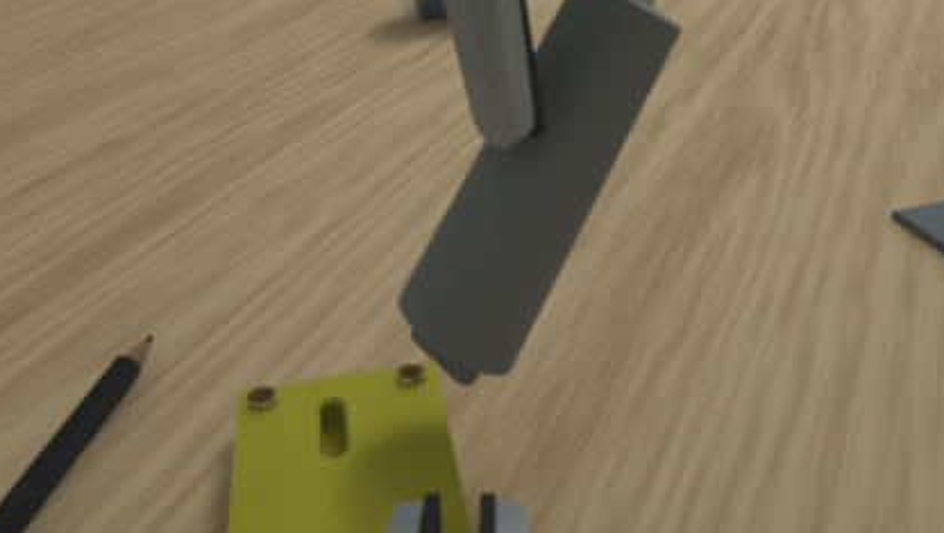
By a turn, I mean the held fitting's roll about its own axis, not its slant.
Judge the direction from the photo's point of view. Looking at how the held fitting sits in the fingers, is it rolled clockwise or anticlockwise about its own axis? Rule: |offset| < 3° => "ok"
clockwise
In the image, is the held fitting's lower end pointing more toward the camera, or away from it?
away
